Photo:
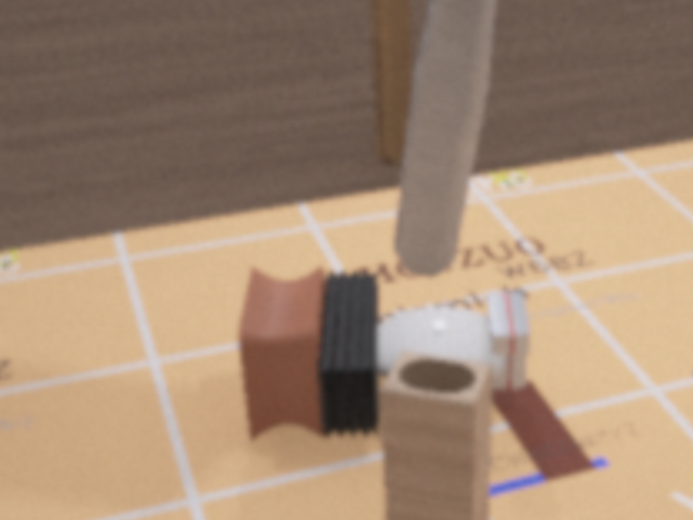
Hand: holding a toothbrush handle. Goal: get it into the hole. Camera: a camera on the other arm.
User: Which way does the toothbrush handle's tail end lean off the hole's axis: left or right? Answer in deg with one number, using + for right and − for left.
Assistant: 7

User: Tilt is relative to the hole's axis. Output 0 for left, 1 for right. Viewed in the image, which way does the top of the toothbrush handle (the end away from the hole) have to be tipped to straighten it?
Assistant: 0

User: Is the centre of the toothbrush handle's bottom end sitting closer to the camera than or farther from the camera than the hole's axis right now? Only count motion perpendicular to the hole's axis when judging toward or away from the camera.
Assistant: farther

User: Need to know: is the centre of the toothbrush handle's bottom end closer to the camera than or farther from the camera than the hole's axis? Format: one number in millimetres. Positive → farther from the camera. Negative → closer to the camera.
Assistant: 3

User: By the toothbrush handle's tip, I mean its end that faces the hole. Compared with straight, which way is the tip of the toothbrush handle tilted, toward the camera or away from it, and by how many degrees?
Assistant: Away from the camera, 13°

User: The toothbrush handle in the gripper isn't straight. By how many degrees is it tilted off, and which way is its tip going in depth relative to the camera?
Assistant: 13°, tip away from the camera

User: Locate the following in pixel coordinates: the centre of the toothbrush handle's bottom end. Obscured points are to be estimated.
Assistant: (422, 267)

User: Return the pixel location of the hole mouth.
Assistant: (437, 375)

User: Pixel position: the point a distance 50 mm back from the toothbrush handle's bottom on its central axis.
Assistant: (458, 31)

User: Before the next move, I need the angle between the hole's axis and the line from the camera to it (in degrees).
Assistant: 55°

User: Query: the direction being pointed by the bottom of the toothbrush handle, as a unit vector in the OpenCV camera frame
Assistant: [-0.16, 0.69, 0.71]

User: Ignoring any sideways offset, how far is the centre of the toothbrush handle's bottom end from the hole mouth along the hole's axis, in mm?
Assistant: 22 mm

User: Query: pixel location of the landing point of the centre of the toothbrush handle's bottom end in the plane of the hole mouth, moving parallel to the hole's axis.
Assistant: (424, 366)
